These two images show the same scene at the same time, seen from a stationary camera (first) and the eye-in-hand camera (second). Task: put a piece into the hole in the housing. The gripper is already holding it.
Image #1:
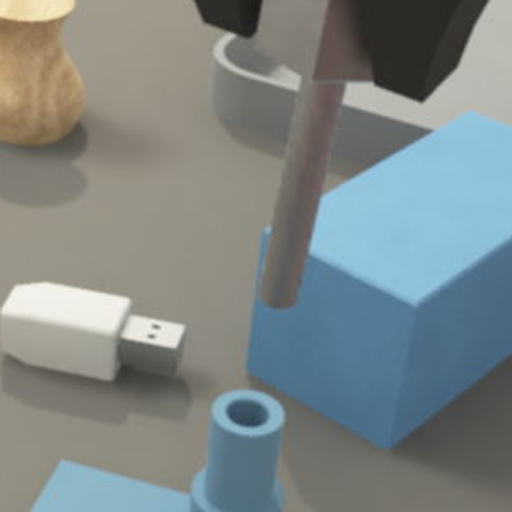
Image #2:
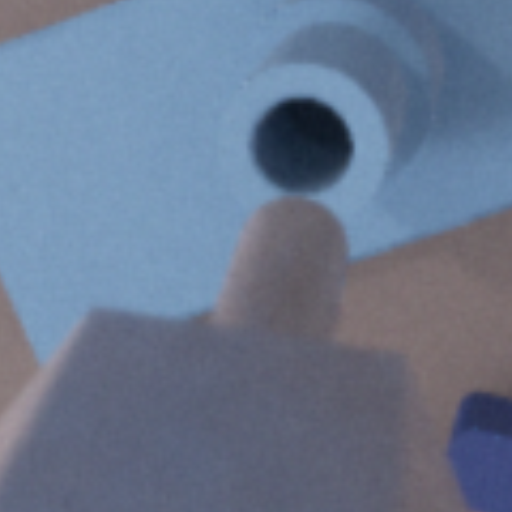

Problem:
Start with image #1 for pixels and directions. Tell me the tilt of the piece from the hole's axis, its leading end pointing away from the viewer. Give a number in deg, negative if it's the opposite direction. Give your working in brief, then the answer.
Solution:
Leading end at [276, 300]
30 mm back along its center line: [314, 126]
If it were straight, that would be at [301, 121]
The difference has a component of 3.1 px toward the viewer
At about 3.38 px/mm, that's 3.1 / 3.38 = 0.9 mm
Its rear end leans asin(0.9 / 30) = 2° that way, so its leading end points away from the viewer
Answer: 2
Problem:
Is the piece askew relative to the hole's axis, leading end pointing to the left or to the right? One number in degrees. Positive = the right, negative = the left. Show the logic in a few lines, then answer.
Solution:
Leading end at [276, 300]
30 mm back along its center line: [314, 126]
If it were straight, that would be at [301, 121]
The difference has a component of 13.6 px to the right
At about 7.36 px/mm, that's 13.6 / 7.36 = 1.8 mm
Its rear end leans asin(1.8 / 30) = 3° that way, so its leading end points to the left
Answer: -3
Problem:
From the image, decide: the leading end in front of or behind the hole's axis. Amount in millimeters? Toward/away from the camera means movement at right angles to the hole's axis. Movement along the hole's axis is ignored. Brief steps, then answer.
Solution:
Image #1: leading end at [276, 300], hole at [248, 412]
Image #2: leading end at [294, 245], hole at [302, 147]
Let g be the gap along the axis, d the offset away from image #1's camera, and s the offset to the right in image #1
s ≈ 2.1 mm
In image #1 it looks 17.2 mm out along the axis: 0.78 g + 0.62 d = 17.2
In image #2 it looks 2.3 mm across the axis (right is positive): -0.88 d + 0.48 s = 2.3
Solving: g = 23.2 mm, d = -1.5 mm
Answer: 1.5 mm in front
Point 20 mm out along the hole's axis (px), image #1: [261, 310]
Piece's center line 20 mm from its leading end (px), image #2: [265, 364]
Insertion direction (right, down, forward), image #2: [0.02, -0.28, 0.96]
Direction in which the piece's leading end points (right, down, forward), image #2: [-0.05, -0.28, 0.96]
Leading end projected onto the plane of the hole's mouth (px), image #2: [340, 151]
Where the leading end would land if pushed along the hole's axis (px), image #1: [260, 420]
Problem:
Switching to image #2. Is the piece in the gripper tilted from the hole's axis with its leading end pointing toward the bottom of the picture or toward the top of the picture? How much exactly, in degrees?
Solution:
0 degrees
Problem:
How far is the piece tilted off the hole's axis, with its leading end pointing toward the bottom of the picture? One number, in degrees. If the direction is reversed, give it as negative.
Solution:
0
